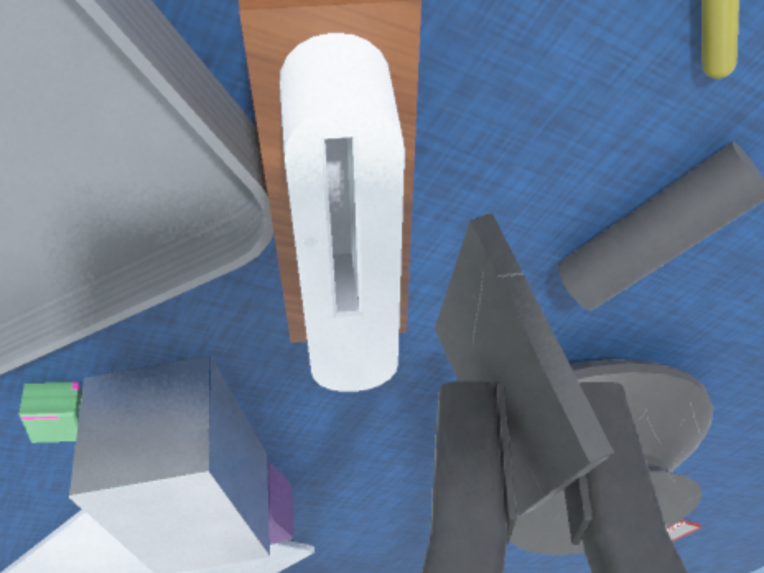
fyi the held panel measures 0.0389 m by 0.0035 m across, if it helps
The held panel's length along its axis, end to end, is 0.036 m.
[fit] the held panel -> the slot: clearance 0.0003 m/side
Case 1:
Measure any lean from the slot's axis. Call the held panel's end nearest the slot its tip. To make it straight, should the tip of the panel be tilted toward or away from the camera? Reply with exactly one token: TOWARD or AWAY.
AWAY
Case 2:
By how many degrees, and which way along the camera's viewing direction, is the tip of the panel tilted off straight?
17° toward the camera
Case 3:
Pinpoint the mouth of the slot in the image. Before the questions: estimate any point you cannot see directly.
(344, 238)
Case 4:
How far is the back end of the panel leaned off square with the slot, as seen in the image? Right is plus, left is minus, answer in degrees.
13°
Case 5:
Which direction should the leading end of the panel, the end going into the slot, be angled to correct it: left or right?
right
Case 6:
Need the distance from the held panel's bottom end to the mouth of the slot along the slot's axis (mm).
6.9 mm
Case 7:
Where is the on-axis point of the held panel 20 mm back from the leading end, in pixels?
(511, 388)
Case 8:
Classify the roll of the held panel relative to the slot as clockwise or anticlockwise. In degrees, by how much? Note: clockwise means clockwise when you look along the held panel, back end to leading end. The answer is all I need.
0 degrees
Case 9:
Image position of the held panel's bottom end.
(458, 277)
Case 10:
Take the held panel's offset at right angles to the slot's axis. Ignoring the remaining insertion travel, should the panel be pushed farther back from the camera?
No.
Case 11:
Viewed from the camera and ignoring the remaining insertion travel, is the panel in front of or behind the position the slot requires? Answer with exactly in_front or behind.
behind
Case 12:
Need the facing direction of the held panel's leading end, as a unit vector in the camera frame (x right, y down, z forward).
[-0.38, -0.87, 0.32]
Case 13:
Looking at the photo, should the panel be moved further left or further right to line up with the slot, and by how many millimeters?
Further left, 17.0 mm
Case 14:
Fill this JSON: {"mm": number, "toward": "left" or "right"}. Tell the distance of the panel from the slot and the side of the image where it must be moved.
{"mm": 17.0, "toward": "left"}
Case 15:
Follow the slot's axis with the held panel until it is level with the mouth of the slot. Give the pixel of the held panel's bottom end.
(451, 246)
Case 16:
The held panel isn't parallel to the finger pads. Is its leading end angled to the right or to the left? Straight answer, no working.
left
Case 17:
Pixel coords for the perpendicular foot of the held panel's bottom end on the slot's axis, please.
(348, 270)
